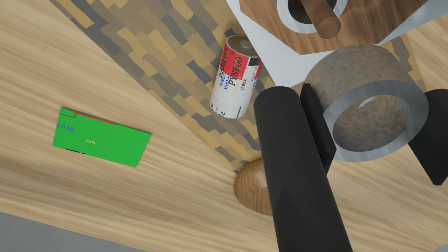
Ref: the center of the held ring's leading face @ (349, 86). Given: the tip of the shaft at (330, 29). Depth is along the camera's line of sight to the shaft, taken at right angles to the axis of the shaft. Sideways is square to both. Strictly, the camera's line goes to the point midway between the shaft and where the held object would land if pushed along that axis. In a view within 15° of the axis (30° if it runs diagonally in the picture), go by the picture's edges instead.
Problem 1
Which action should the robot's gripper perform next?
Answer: It's lined up and straight, so slide it straight on.
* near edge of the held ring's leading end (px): (329, 52)
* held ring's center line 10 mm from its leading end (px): (362, 109)
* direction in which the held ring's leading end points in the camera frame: [-0.05, -0.67, 0.74]
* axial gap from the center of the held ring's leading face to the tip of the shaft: 24.4 mm
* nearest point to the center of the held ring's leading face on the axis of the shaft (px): (356, 72)
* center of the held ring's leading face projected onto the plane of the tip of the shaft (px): (325, 42)
